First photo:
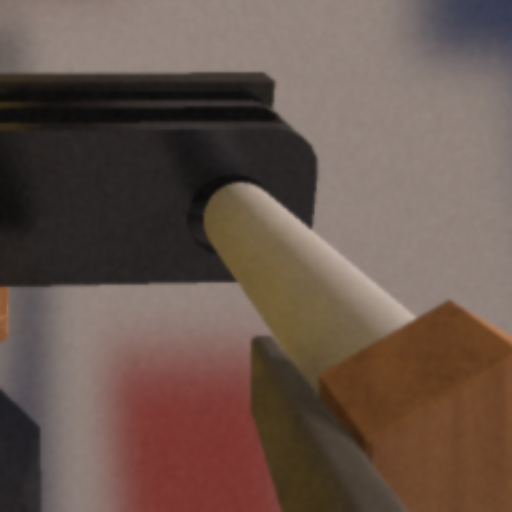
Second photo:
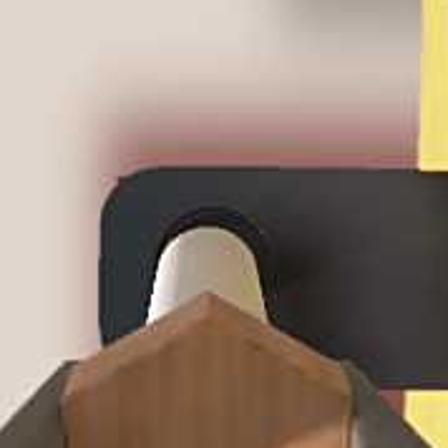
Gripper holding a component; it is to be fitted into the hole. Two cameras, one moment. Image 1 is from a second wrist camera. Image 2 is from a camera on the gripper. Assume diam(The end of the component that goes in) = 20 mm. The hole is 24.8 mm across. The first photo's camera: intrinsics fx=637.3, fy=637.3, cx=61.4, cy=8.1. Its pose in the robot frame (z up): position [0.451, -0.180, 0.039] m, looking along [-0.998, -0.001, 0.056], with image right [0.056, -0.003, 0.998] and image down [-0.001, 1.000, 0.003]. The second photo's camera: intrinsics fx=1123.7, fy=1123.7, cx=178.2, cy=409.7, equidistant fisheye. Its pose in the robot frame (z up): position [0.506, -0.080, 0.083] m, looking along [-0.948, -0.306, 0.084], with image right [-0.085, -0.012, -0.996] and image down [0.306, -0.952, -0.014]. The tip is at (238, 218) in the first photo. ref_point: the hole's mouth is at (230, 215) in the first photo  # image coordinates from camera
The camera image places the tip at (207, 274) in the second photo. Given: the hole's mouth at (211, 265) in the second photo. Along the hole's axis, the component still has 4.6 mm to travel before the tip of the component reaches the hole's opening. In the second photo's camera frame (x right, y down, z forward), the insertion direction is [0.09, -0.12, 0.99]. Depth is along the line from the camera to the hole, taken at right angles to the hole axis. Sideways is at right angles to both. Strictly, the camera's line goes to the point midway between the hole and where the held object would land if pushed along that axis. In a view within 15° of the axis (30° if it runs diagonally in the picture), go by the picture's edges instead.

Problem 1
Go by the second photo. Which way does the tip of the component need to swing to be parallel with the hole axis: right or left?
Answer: Right

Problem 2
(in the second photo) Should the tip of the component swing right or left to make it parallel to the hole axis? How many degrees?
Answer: Right, 3°

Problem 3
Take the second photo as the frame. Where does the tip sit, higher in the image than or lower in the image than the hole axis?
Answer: Lower

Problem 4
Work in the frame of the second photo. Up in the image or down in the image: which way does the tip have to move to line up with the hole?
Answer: Up

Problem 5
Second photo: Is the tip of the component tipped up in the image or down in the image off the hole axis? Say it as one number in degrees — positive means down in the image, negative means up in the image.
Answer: -12

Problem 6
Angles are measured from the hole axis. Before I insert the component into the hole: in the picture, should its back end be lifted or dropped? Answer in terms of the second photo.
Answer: Lifted
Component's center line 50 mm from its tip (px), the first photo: (310, 297)
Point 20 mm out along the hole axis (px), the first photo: (256, 257)
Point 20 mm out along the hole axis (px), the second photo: (205, 263)
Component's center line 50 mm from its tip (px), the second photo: (207, 340)
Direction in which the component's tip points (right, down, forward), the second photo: [0.02, -0.33, 0.94]
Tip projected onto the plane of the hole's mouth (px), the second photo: (208, 274)
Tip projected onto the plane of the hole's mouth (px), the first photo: (233, 209)
